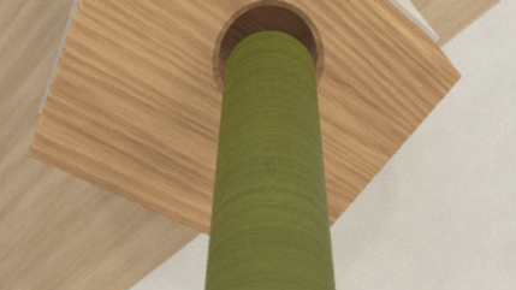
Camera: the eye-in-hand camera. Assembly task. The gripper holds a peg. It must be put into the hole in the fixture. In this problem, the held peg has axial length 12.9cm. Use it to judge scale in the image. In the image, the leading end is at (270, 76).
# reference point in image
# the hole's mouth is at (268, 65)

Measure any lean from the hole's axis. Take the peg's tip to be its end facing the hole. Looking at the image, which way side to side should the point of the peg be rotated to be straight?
Left

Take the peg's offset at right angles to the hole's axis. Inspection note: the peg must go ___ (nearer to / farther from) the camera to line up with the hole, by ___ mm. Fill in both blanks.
Nearer to, 2 mm

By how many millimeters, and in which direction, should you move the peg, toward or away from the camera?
2 mm toward the camera

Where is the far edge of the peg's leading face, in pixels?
(279, 112)

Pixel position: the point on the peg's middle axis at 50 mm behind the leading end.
(270, 174)

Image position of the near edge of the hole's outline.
(255, 9)

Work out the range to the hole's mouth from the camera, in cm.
19.1 cm

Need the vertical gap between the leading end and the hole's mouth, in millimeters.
4 mm

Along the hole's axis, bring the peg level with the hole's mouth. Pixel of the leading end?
(268, 71)

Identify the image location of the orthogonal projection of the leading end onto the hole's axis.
(270, 69)

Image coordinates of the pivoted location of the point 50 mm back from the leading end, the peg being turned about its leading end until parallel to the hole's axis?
(289, 159)

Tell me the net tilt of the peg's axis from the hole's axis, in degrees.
7.8 degrees
